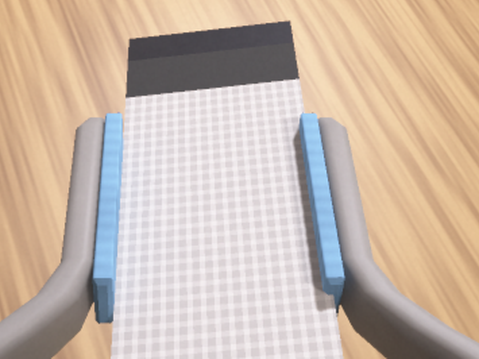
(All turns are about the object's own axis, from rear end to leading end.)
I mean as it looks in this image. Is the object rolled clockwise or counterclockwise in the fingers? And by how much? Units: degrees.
Counterclockwise, 8.9°
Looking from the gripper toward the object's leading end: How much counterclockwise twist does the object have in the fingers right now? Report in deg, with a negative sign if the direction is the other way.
8.9
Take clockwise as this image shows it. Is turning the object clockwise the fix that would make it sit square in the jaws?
Yes
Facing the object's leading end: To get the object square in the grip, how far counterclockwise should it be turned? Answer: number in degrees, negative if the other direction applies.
8.9
